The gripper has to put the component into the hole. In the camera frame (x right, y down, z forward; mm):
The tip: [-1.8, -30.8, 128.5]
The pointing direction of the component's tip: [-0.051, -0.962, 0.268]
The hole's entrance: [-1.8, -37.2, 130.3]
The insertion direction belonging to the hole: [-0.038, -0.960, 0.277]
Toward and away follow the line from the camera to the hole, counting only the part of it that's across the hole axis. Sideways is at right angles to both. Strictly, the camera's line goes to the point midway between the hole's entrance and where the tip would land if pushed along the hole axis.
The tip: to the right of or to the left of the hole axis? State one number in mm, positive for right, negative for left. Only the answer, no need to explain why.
-0.3

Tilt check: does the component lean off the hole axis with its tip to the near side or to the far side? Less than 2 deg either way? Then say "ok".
ok

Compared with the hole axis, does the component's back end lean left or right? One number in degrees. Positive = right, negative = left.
1
